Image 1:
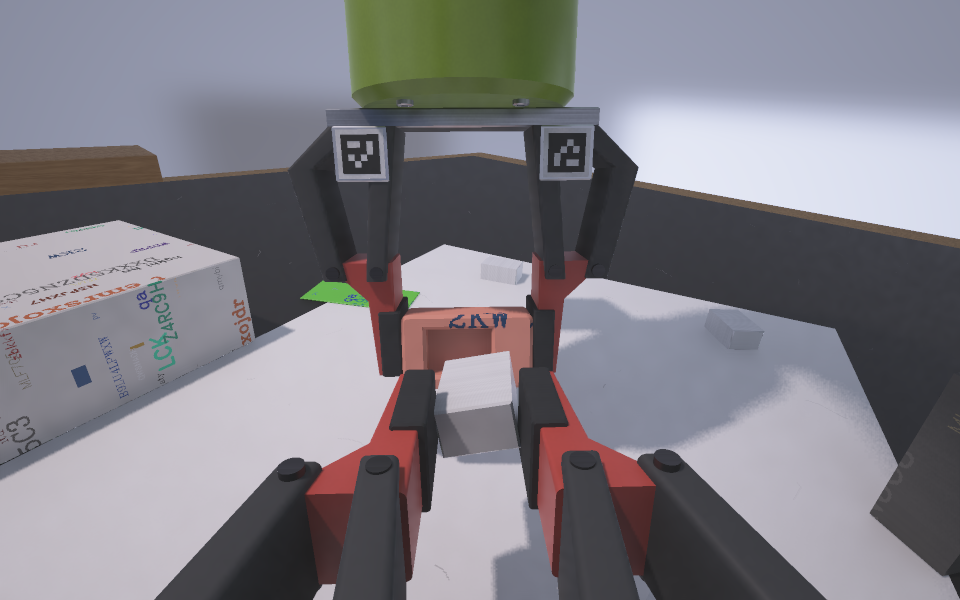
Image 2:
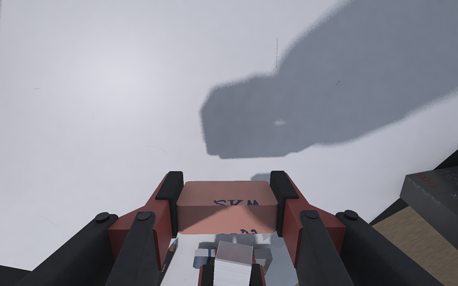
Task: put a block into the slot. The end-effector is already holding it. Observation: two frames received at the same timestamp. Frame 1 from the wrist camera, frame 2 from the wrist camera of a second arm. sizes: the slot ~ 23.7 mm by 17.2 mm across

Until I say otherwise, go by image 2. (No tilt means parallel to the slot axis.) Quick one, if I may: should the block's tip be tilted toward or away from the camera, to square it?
Away
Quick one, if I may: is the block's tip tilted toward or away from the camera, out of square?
Toward
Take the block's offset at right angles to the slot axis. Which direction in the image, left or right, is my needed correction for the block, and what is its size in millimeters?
Left, 7 mm
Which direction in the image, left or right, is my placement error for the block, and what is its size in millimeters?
Right, 7 mm
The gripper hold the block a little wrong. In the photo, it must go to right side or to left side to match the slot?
Left side
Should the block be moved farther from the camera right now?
No
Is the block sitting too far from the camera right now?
Yes
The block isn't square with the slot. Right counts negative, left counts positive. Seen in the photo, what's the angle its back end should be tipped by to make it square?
-3.6°
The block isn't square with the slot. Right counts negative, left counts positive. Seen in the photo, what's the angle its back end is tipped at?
3.6°
